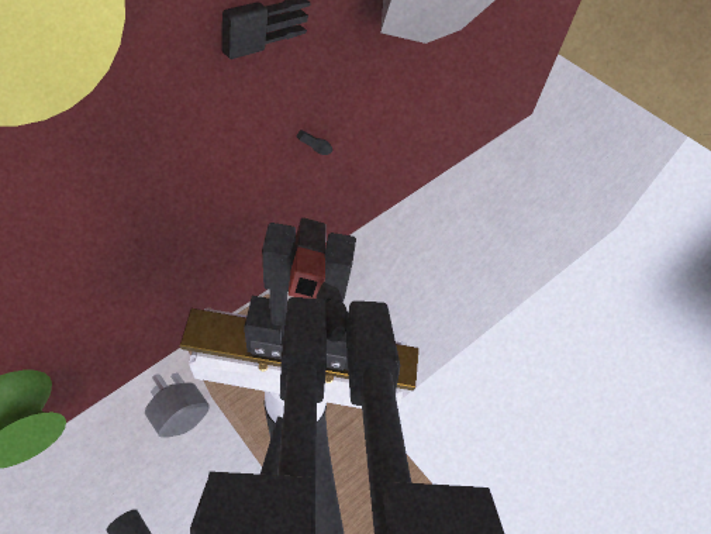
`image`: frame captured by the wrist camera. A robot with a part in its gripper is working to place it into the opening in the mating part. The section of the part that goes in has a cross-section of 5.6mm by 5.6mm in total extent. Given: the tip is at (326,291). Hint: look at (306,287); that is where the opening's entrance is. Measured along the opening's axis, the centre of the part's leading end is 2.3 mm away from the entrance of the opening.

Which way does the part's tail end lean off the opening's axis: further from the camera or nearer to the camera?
Nearer
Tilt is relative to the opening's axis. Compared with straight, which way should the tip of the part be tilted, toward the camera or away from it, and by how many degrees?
Toward the camera, 15.2°
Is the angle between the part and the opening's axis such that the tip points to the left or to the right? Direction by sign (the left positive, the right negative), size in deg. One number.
3.9
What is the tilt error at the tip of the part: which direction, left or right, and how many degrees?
Left, 3.9°
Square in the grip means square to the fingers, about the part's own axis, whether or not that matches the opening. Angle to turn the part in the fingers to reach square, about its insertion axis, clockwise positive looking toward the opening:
-23.3°
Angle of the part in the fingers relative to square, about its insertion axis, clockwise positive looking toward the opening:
+23.3°
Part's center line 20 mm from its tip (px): (331,310)
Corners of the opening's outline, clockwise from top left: (299,277), (317,281), (312,297), (294,292)
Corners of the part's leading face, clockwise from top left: (324,283), (334,288), (329,299), (318,294)
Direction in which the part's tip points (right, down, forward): [-0.03, -0.30, 0.95]
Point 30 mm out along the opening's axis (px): (302,340)
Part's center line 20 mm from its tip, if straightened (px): (326,325)
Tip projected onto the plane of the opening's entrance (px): (326,287)
